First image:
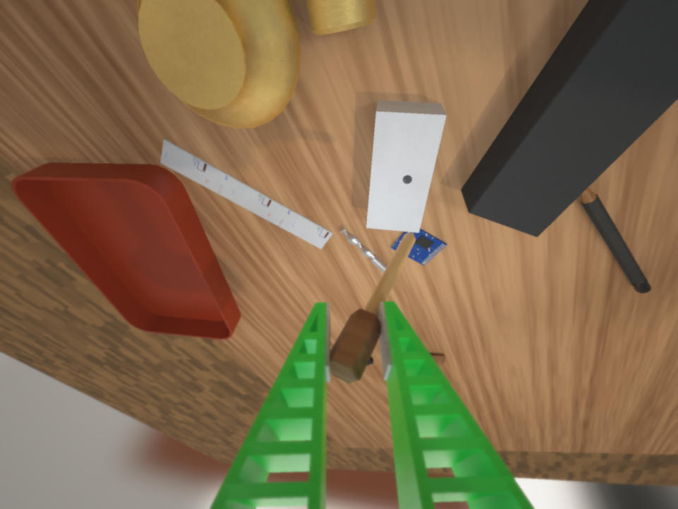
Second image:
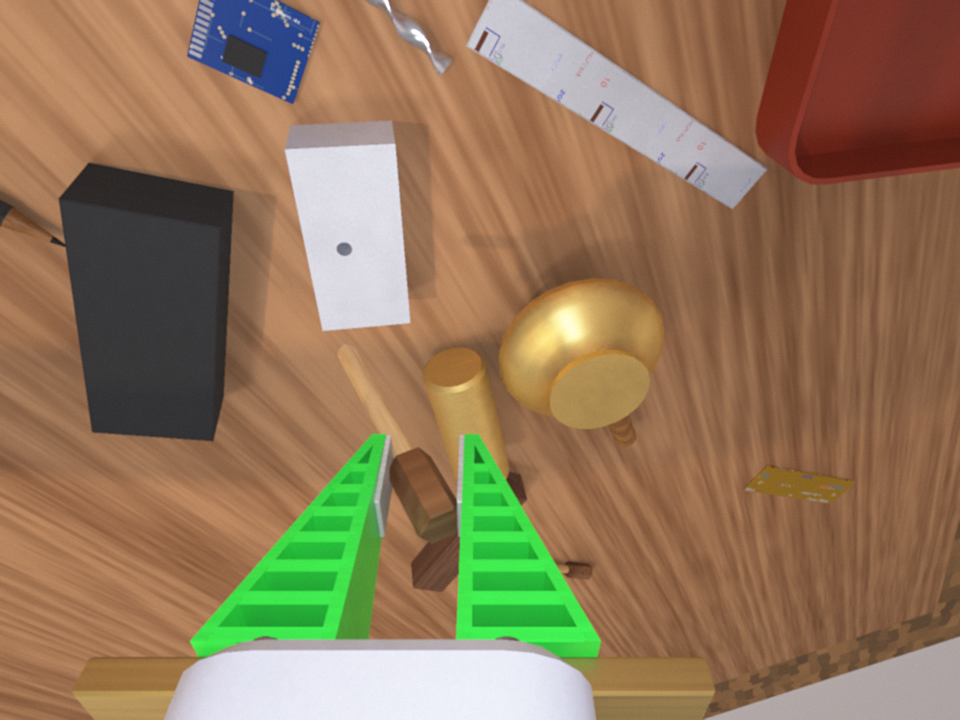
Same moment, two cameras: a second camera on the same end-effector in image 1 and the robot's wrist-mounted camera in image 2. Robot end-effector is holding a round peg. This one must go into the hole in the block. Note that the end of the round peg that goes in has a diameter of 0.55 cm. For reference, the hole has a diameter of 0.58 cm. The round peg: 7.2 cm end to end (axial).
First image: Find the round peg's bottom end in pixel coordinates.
[411, 234]
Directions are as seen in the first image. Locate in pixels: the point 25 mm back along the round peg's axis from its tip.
[393, 269]
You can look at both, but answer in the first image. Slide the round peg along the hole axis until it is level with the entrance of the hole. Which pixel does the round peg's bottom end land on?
[407, 177]
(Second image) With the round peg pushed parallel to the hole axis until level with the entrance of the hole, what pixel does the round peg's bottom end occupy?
[344, 252]
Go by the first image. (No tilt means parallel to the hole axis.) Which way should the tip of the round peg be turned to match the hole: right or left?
Left
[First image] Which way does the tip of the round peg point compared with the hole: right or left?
Right
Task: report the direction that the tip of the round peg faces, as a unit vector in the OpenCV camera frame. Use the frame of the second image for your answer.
[-0.47, -0.57, 0.68]
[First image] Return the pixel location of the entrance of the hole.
[407, 179]
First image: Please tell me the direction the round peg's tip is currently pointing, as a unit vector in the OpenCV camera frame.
[0.44, -0.60, 0.67]
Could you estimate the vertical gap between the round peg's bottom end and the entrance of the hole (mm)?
56.2
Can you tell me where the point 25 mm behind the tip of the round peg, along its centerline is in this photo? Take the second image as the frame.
[371, 397]
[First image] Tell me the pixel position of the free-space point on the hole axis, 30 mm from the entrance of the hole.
[409, 206]
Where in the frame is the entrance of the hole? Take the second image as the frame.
[344, 249]
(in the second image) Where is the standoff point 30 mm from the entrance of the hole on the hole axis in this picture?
[343, 294]
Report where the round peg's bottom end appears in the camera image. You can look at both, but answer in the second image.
[343, 346]
